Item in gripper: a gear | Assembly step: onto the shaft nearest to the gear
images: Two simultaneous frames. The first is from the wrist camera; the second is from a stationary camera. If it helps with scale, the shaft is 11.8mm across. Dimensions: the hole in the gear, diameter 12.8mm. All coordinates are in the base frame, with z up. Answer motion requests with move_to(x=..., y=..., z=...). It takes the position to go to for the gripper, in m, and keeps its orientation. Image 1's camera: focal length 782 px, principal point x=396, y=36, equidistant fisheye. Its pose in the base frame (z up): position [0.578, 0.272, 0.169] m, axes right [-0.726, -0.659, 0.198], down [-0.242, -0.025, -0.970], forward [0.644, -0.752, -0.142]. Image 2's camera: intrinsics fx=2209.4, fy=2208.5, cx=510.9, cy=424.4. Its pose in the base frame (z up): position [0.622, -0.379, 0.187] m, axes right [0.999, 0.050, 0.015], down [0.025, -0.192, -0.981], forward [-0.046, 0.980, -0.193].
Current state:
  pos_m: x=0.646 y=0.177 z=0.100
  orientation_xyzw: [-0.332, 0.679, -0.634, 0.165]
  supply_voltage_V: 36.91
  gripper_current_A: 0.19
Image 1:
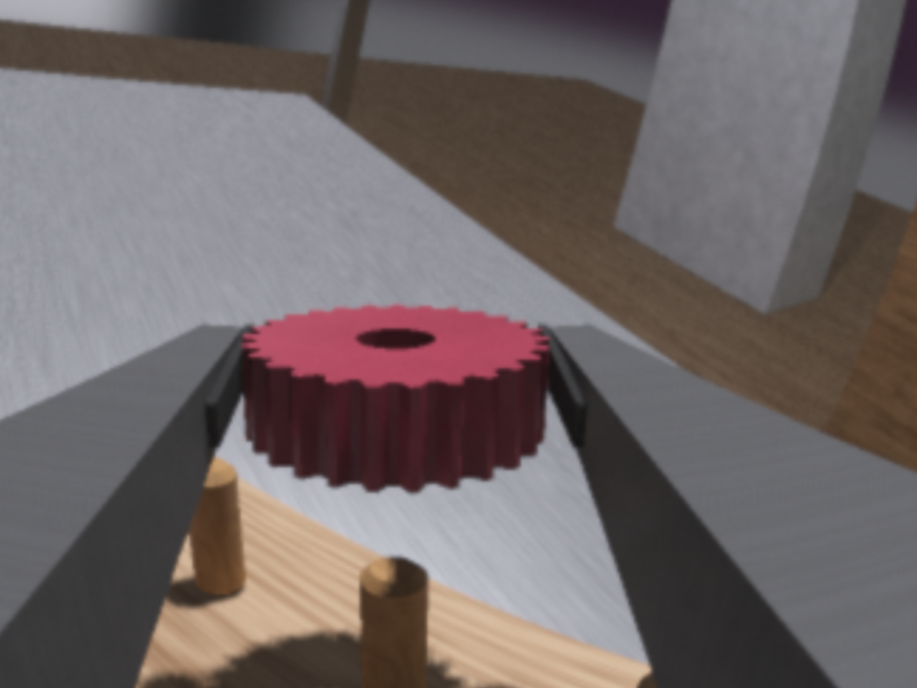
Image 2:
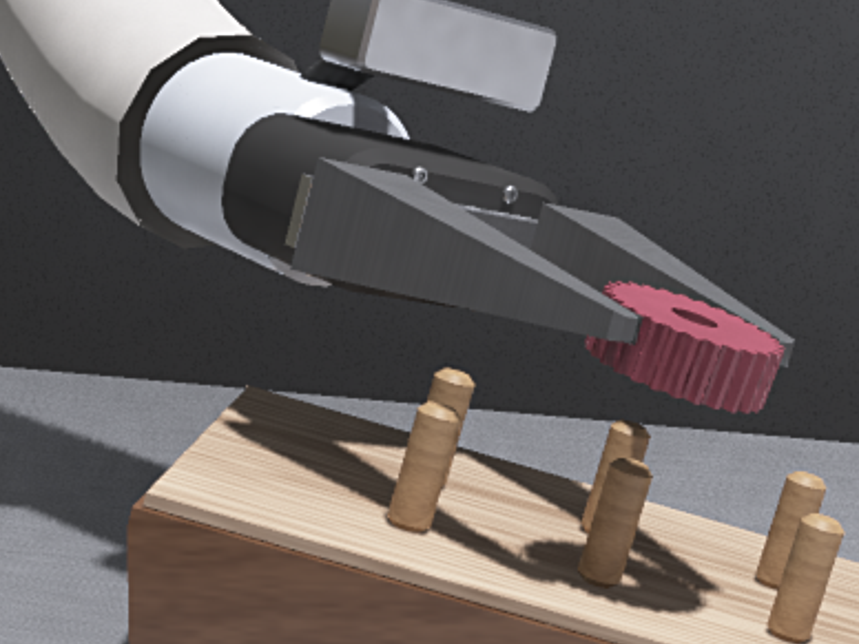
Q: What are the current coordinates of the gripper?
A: x=0.646 y=0.177 z=0.100
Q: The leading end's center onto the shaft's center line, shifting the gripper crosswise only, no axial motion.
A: move_to(x=0.643, y=0.181, z=0.101)
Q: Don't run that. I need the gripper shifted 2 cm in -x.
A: move_to(x=0.626, y=0.177, z=0.100)
